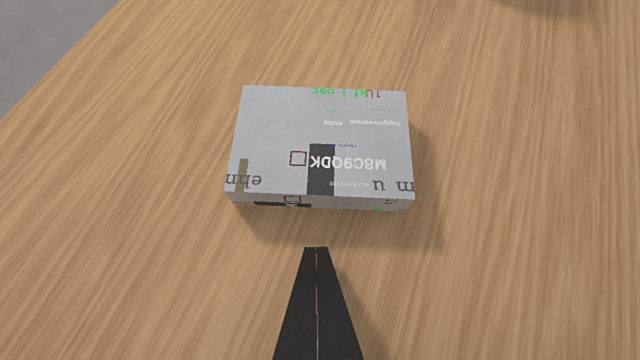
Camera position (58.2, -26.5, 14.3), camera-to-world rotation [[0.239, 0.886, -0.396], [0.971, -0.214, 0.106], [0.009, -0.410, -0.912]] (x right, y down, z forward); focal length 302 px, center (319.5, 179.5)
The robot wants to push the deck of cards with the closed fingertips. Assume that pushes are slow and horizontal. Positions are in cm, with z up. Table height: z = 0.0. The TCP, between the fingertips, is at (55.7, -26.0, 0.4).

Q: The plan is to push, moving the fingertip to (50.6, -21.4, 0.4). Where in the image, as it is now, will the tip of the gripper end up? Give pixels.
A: (377, 140)

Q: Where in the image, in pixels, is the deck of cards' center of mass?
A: (321, 146)

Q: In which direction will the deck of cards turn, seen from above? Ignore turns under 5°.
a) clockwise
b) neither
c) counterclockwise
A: c

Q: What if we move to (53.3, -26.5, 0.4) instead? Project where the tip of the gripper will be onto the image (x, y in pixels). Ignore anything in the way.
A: (294, 207)

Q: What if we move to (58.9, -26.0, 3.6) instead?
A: (339, 336)
